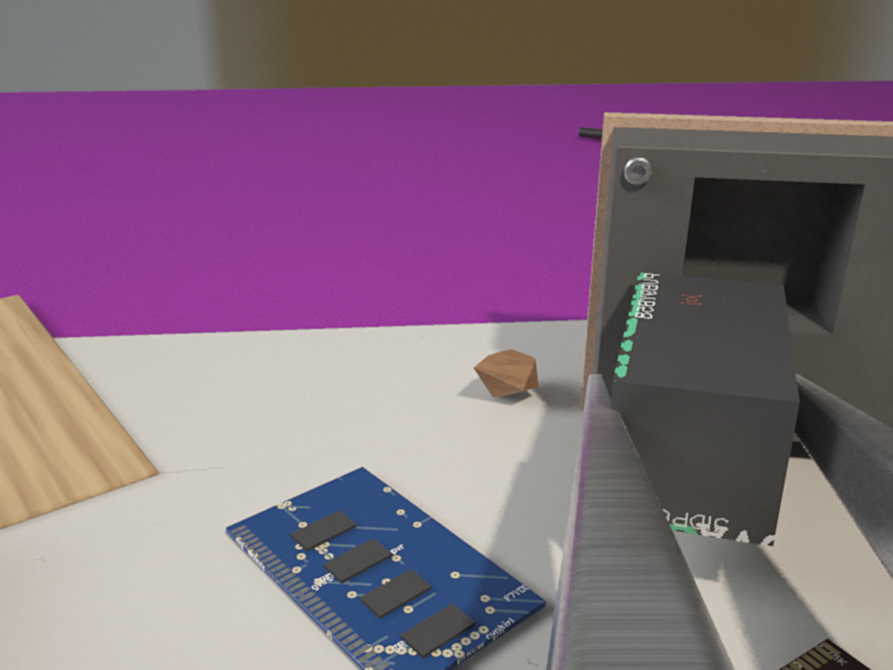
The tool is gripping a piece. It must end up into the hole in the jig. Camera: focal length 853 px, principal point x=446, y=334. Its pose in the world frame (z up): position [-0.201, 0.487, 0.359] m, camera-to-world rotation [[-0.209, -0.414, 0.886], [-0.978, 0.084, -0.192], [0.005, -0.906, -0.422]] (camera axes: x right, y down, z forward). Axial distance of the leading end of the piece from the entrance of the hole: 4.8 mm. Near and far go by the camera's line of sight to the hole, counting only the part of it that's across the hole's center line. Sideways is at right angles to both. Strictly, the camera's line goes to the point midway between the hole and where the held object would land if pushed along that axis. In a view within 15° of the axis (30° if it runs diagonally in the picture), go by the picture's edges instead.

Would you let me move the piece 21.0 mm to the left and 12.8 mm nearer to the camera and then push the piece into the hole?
No. That move goes the wrong way. Tilt the piece's rear end 8.1° to the right, pivoting on its tip. Shift the piece 21.0 mm to the right and 12.8 mm nearer to the camera. Then slide it straight in.
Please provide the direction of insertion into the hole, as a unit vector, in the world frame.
[0.94, -0.35, 0.00]
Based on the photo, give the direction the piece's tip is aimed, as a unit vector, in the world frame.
[0.88, -0.48, 0.04]
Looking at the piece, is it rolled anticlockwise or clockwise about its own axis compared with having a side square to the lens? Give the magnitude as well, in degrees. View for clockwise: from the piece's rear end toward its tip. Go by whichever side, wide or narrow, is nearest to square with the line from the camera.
2.7° clockwise
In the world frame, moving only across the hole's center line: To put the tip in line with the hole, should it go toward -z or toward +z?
+z
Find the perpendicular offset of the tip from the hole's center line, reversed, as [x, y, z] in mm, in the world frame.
[-4.5, -12.0, 21.0]
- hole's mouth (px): x=765, y=257
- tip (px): x=702, y=340
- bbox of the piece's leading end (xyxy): [629, 272, 783, 406]
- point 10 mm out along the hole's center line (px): x=773, y=272
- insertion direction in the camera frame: [0.15, -0.42, 0.90]
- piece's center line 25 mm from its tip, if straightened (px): x=715, y=387
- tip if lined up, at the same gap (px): x=769, y=264
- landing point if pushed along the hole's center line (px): x=700, y=332
